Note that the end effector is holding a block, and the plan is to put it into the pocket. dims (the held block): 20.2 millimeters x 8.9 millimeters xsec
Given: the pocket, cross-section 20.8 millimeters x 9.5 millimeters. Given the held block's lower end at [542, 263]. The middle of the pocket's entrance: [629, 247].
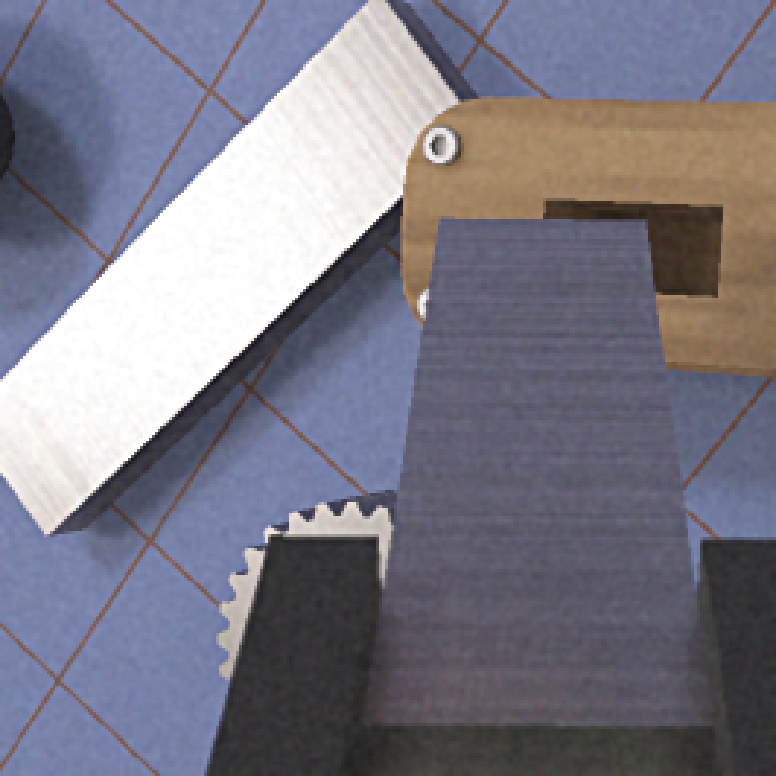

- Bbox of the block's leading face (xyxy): [439, 217, 645, 306]
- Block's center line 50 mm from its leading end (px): [540, 506]
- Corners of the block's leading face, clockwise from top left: [439, 217], [645, 220], [641, 306], [441, 304]
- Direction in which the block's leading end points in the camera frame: [-0.01, -0.58, 0.82]
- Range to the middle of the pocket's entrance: 19.3 cm
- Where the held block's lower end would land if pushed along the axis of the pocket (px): [611, 270]

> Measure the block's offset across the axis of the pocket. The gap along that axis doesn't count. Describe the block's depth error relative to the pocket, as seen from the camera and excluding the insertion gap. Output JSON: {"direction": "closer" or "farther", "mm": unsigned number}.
{"direction": "farther", "mm": 2}

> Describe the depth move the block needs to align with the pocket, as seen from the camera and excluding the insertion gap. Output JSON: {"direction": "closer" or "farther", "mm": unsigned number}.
{"direction": "closer", "mm": 2}

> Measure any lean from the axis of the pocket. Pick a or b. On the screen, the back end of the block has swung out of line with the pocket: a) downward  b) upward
a

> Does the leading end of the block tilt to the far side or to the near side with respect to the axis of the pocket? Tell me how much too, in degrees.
Far side, 23 deg

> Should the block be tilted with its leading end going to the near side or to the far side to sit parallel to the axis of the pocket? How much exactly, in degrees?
Near side, 23 deg
